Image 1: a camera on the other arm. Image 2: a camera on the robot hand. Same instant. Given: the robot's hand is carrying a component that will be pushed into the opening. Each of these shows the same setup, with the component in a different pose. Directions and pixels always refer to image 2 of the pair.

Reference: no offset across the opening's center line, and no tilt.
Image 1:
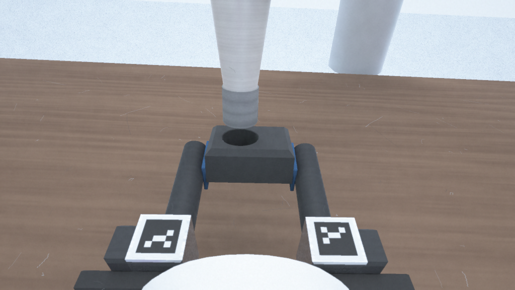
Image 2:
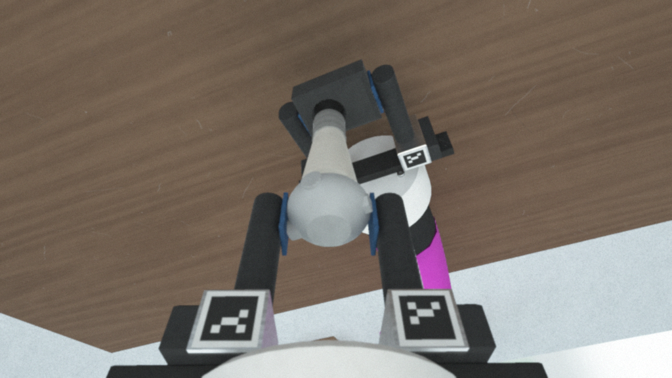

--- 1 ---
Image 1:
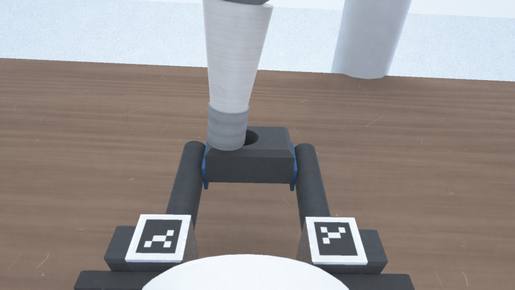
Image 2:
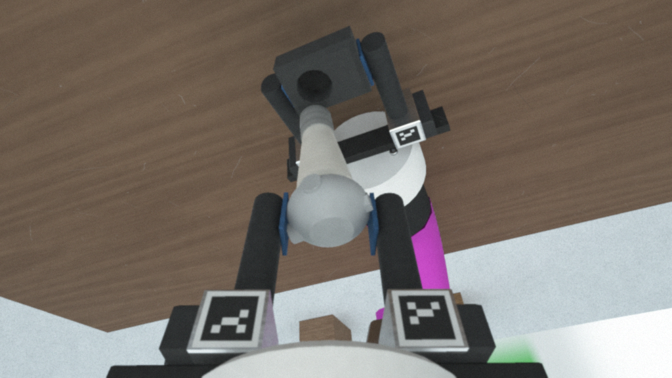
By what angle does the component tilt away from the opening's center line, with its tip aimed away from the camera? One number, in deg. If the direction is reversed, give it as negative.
1
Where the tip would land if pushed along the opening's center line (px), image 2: [315, 113]
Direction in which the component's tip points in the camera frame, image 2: [-0.12, -0.68, 0.73]
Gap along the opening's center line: 4.6 mm

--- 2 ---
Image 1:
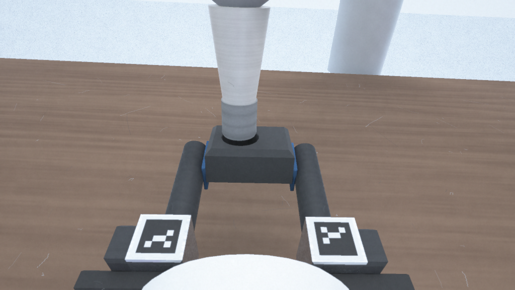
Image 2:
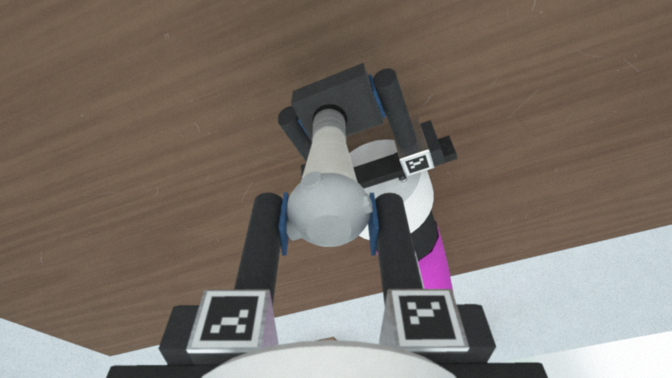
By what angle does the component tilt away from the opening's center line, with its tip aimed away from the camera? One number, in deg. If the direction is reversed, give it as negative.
0
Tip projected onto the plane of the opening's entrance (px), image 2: [329, 120]
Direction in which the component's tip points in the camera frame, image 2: [-0.01, -0.65, 0.76]
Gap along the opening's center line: 2.0 mm

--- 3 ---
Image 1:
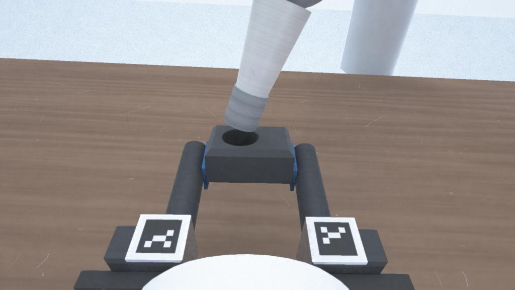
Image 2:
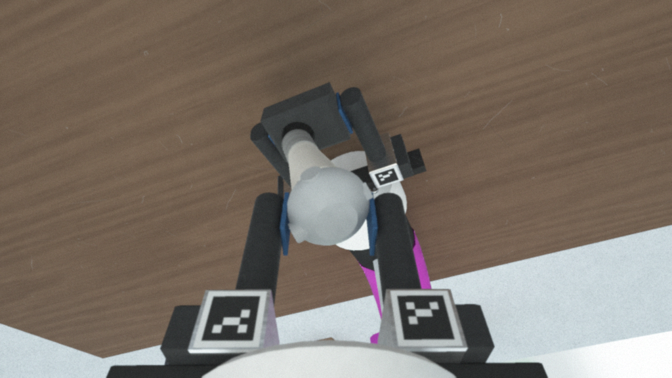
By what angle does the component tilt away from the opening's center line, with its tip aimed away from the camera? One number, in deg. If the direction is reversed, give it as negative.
13
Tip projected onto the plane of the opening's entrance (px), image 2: [297, 136]
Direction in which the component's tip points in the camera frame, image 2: [-0.27, -0.47, 0.84]
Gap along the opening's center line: 6.5 mm

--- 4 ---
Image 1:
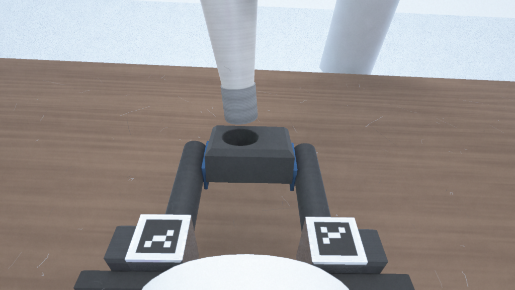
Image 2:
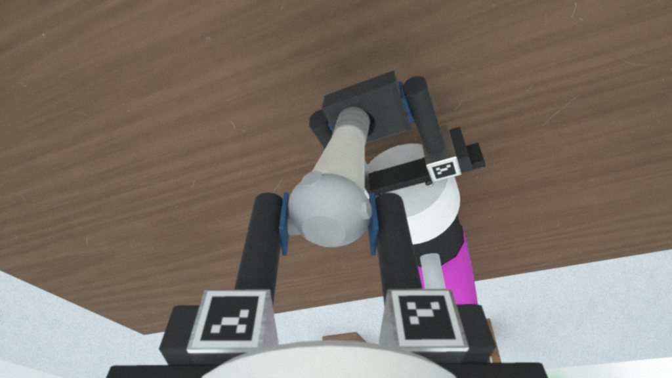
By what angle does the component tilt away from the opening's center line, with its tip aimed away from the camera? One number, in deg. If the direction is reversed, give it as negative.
-1
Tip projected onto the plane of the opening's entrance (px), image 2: [354, 113]
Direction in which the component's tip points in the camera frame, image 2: [0.18, -0.66, 0.73]
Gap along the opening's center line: 6.4 mm
